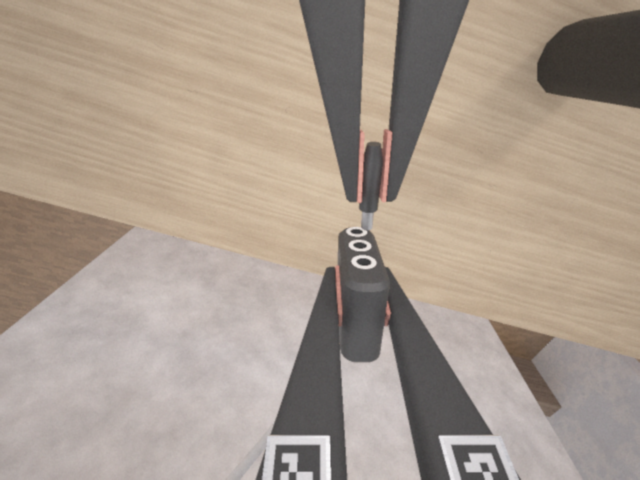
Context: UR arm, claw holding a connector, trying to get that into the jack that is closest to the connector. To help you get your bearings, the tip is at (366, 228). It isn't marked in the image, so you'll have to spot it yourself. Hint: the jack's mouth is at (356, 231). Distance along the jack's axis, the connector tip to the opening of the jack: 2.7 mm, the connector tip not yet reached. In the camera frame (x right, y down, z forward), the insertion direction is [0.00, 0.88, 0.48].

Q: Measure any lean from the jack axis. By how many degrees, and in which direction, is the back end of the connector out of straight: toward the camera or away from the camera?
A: 7.8°, toward the camera

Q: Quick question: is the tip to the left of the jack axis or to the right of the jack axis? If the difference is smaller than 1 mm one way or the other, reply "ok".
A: Right

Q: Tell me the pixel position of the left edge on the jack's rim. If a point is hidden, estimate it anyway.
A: (350, 231)

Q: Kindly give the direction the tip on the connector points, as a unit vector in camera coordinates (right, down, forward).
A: [0.02, 0.81, 0.59]

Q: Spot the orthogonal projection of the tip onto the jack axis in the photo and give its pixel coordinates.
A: (357, 226)

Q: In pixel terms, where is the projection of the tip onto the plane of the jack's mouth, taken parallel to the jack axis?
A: (366, 233)
